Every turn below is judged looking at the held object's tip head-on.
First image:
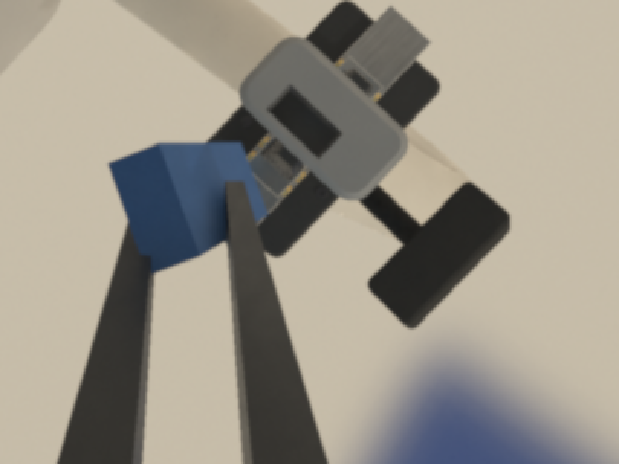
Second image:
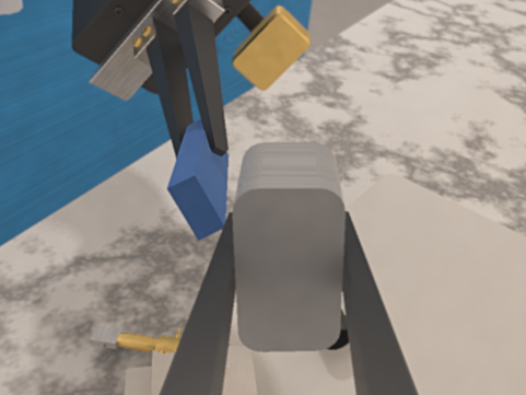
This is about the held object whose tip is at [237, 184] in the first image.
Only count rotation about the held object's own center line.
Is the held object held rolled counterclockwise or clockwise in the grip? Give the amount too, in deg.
Clockwise, 21 deg
